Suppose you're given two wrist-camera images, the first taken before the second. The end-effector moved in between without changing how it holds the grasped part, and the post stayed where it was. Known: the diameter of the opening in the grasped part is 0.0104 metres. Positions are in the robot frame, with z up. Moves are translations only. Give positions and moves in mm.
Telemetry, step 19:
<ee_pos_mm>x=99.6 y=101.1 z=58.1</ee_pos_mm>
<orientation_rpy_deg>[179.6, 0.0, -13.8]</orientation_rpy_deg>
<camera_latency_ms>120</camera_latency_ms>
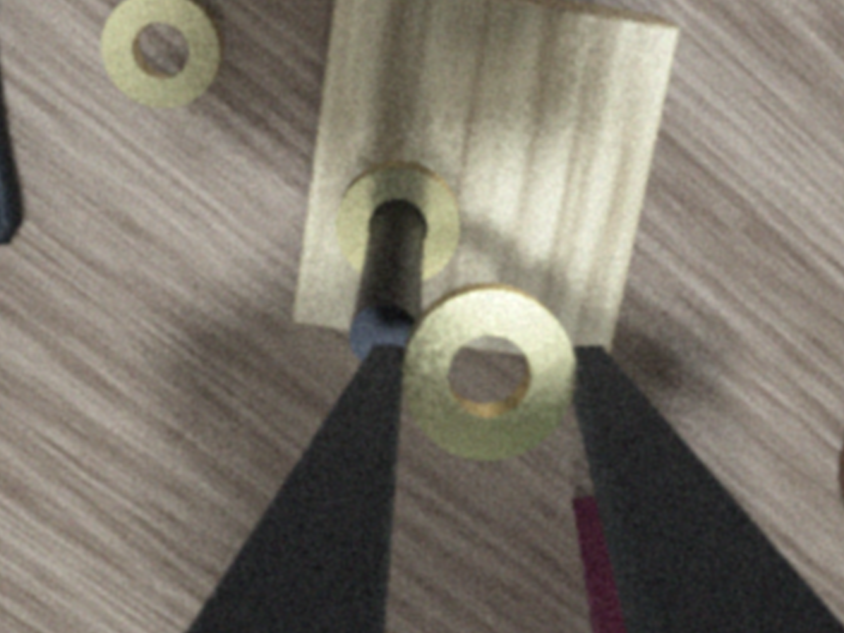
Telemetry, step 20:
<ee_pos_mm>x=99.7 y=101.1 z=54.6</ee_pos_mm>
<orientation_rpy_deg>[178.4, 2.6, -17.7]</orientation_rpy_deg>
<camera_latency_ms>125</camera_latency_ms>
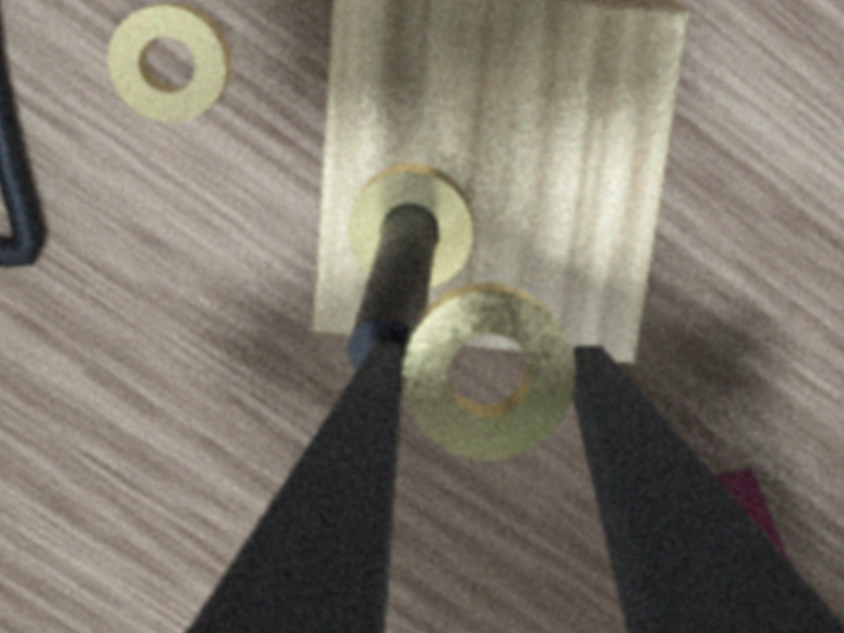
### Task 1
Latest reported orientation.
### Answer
[178.4, 2.6, -17.7]
